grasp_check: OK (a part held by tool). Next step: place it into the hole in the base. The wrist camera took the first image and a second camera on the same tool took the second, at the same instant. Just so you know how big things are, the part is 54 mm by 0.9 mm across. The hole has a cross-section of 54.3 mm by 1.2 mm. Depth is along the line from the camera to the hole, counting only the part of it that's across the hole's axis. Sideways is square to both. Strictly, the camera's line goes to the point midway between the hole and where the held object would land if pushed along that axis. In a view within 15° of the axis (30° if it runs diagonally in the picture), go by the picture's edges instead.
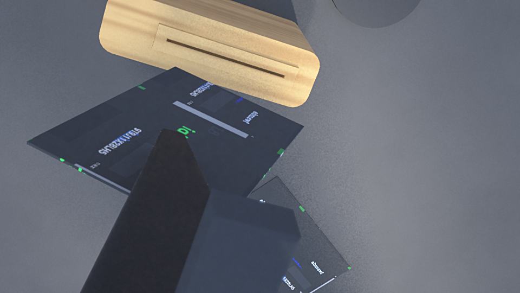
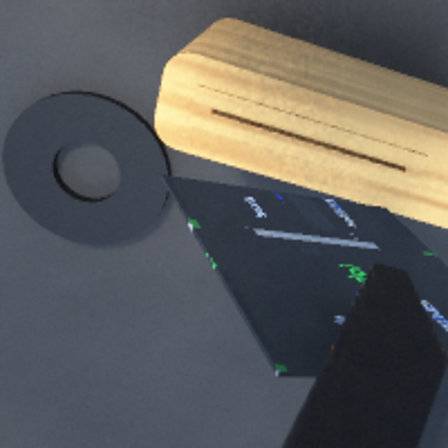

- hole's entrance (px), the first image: (226, 58)
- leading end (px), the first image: (238, 96)
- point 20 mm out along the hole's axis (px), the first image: (229, 73)
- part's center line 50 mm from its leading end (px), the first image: (180, 140)
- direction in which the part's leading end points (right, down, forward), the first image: [0.31, -0.34, 0.89]
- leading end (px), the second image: (281, 193)
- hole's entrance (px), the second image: (310, 141)
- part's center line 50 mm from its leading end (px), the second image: (358, 285)
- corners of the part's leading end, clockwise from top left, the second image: (168, 175), (380, 206), (379, 209), (167, 179)
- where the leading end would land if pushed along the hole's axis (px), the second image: (303, 139)
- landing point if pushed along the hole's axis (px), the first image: (231, 60)
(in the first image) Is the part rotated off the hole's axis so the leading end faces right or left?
right
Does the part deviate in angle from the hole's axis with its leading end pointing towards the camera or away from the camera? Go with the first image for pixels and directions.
away
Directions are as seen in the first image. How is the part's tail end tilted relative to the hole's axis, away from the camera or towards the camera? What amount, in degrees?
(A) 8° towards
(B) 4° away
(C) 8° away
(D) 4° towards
A
